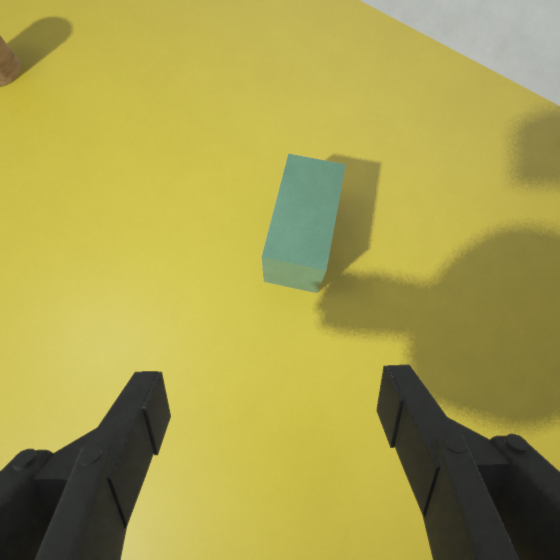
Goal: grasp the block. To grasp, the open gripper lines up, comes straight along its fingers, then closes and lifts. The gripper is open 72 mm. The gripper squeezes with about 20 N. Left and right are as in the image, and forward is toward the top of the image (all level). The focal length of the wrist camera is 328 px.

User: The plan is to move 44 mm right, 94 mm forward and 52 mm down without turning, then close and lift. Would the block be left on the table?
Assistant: Yes.

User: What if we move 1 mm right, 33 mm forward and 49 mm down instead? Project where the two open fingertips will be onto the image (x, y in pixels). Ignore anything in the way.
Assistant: [205, 326] and [346, 323]

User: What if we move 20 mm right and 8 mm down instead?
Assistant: [229, 394] and [426, 389]

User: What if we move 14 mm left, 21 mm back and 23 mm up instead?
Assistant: [71, 480] and [358, 470]

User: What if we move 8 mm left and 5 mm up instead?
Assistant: [136, 394] and [358, 388]
